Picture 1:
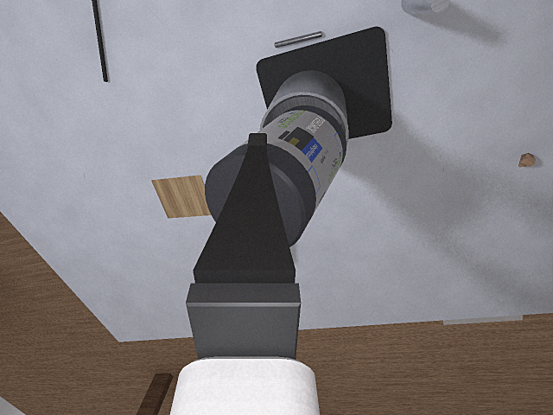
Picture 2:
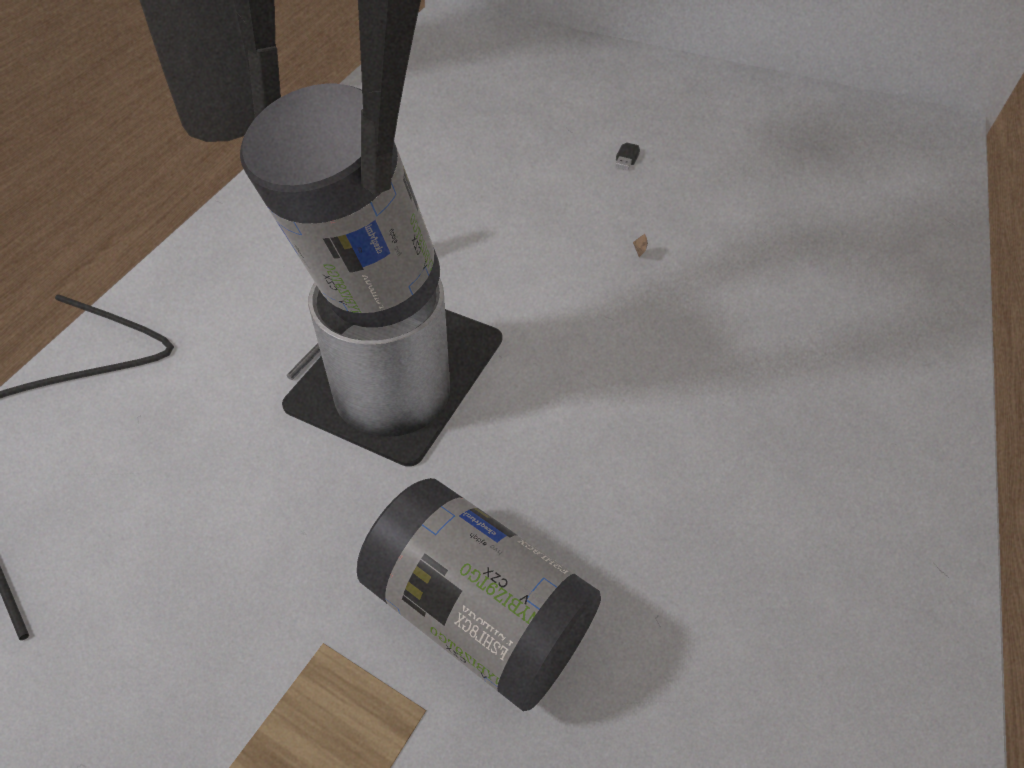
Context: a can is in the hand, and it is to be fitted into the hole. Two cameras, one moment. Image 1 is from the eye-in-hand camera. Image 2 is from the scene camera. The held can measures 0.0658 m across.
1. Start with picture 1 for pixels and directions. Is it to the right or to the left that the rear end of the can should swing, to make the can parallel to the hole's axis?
right

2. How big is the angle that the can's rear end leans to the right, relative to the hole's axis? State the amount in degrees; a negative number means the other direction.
-14.2

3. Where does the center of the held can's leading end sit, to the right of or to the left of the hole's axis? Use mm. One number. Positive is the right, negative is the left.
5

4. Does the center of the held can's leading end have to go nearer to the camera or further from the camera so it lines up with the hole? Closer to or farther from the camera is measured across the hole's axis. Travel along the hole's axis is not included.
nearer

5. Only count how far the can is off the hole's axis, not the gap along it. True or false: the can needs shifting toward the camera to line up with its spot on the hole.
True
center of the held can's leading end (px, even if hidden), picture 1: (307, 144)
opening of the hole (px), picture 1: (302, 137)
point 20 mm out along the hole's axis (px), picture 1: (300, 146)
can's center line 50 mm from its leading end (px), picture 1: (286, 169)
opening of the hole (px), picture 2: (376, 294)
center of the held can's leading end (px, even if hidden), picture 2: (383, 280)
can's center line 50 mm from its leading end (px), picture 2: (354, 220)
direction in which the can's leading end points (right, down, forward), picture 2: [0.15, 0.48, 0.87]
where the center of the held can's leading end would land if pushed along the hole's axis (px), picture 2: (385, 291)
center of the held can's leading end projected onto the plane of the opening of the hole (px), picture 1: (308, 140)
